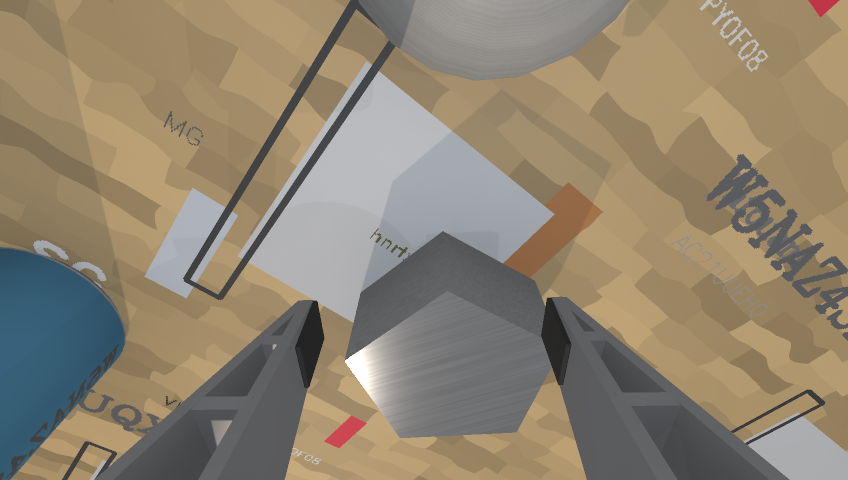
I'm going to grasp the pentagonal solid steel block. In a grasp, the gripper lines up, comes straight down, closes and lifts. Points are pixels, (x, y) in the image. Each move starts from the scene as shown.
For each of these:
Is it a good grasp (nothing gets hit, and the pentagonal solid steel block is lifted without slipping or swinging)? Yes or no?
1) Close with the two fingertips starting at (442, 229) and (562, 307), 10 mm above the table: No
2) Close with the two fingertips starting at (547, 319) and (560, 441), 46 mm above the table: No
